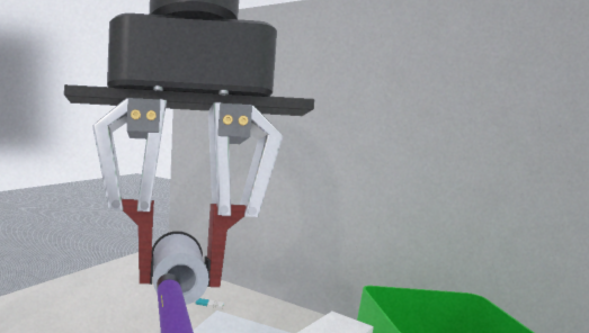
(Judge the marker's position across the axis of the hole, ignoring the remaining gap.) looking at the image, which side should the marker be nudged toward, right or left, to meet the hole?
right
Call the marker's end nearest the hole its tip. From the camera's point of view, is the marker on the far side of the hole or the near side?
The near side
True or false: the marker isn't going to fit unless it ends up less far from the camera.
False
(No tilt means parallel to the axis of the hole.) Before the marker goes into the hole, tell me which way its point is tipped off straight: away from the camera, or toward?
Away
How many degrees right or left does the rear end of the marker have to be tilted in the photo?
2° left.
